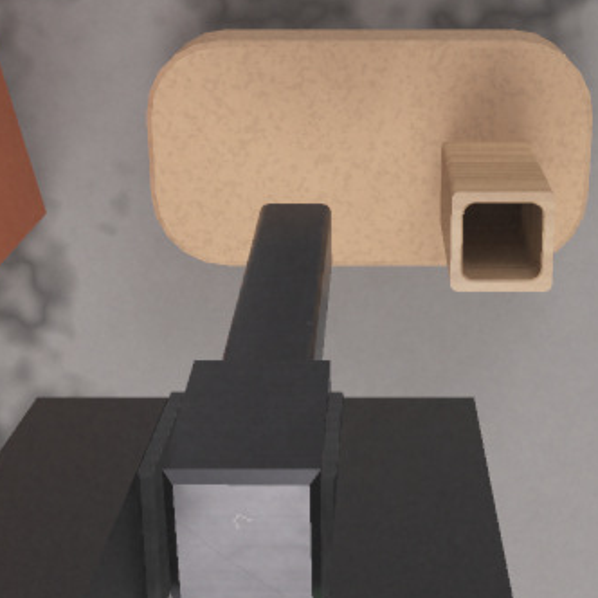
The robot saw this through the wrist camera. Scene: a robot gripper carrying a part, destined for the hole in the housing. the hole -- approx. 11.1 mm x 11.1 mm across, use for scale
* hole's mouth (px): [502, 242]
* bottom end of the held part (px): [296, 237]
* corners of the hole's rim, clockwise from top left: [463, 203], [544, 203], [540, 280], [461, 280]
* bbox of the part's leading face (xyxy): [259, 203, 332, 271]
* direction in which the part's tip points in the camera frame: [0.00, -0.44, 0.90]
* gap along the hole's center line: 1.6 mm
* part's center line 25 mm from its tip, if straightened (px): [284, 290]
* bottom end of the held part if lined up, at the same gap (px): [503, 245]
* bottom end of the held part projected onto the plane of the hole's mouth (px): [296, 234]
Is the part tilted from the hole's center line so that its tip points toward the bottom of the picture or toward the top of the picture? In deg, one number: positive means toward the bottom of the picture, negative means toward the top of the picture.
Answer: -4.4
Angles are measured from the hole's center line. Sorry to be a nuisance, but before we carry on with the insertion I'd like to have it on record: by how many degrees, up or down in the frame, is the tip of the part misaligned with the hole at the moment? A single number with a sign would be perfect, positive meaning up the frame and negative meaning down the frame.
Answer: +4.4°
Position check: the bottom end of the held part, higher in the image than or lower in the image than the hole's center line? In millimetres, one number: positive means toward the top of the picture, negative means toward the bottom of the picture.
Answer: 1.1
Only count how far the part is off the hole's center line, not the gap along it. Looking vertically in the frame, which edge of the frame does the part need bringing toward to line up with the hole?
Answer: The bottom edge
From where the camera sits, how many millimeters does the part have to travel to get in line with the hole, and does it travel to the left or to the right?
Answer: 28.7 mm, to the right
